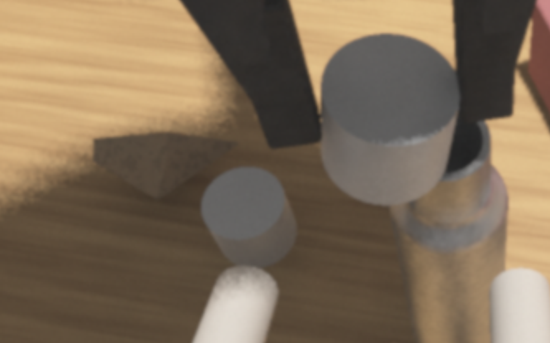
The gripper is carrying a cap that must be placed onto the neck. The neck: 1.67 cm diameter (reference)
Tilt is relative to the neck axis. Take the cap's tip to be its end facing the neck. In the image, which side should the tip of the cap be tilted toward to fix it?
Right
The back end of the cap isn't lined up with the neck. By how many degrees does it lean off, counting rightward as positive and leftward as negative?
+8°
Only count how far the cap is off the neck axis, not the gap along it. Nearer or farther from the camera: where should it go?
farther
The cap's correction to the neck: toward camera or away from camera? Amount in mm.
Away from camera, 3 mm.
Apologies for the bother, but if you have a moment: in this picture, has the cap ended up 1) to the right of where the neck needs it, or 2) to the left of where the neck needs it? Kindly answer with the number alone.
2
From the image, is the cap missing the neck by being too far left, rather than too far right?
Yes
